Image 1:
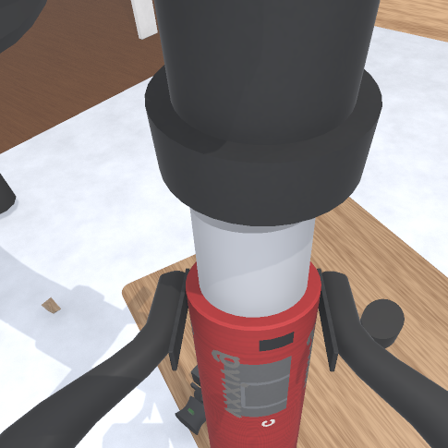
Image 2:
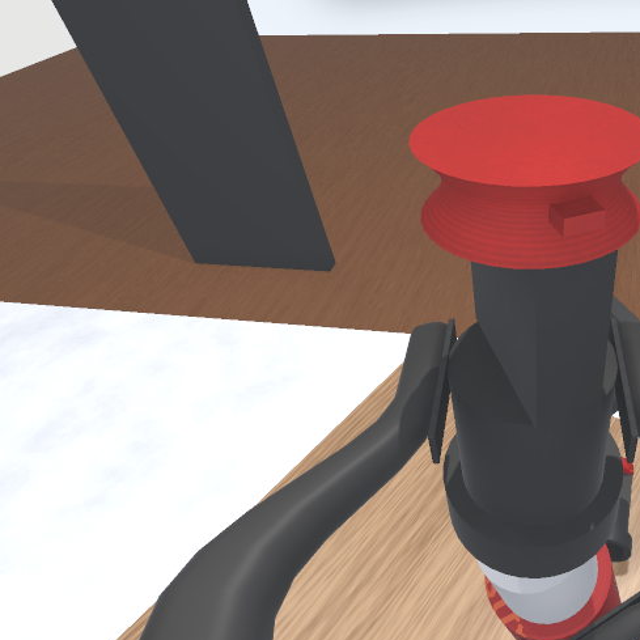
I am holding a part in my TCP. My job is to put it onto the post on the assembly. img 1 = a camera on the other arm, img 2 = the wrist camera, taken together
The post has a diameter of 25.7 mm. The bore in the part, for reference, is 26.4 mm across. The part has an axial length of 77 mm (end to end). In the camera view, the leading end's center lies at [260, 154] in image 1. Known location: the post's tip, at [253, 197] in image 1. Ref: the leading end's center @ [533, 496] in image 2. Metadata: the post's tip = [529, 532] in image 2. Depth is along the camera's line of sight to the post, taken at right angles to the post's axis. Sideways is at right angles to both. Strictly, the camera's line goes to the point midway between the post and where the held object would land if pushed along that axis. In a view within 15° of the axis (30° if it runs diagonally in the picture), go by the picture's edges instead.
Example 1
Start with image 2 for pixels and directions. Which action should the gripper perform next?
Swing the part's tail end 13° to the left, pivoting on its leading end. Shift the part 4 mm to the left and 2 mm nearer to the camera. Then slide it straight on.
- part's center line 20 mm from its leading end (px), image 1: [265, 27]
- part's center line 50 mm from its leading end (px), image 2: [531, 309]
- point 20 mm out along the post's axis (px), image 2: [509, 490]
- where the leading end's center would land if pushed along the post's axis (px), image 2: [542, 517]
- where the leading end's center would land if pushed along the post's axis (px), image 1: [260, 207]
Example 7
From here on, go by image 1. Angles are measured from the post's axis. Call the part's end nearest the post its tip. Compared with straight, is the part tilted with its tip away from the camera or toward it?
It's tilted with its tip away from the camera.
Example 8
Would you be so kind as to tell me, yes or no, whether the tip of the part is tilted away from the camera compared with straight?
Yes
